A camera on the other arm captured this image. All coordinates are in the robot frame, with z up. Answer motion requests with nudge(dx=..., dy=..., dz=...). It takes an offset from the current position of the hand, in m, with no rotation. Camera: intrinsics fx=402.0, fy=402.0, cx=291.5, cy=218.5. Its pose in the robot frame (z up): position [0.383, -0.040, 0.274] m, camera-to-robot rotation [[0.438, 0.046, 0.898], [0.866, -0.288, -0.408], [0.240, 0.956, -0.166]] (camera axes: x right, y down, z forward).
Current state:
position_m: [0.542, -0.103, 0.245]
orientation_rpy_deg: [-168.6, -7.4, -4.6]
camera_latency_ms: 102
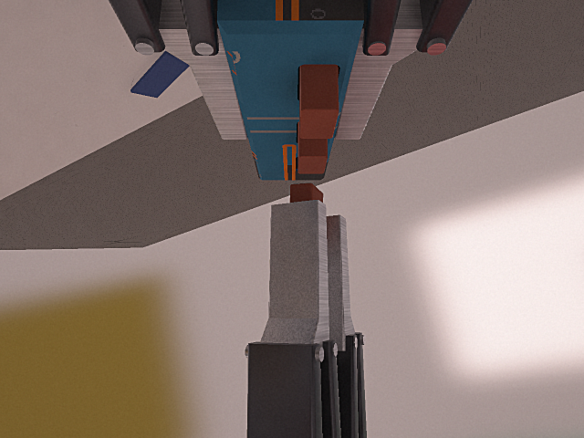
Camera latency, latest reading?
102 ms
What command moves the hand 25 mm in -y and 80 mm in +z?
nudge(dx=0.000, dy=-0.025, dz=0.080)
